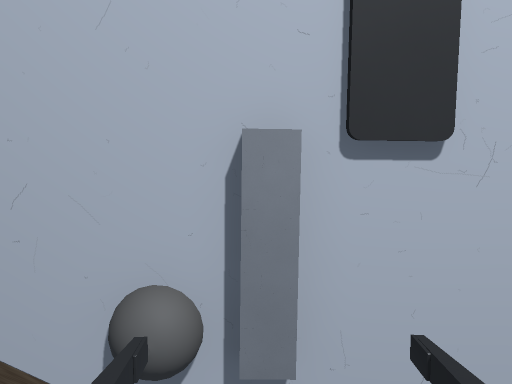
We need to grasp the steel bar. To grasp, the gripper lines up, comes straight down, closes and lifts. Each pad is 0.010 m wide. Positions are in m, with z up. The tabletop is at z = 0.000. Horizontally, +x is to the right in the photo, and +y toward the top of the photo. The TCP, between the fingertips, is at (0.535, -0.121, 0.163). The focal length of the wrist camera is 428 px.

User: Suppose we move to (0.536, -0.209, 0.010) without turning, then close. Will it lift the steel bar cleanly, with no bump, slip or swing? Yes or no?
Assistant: No

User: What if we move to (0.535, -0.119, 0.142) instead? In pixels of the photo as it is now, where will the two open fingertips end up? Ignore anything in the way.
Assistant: (160, 320) and (391, 319)

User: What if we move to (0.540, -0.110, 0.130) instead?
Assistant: (177, 291) and (395, 289)
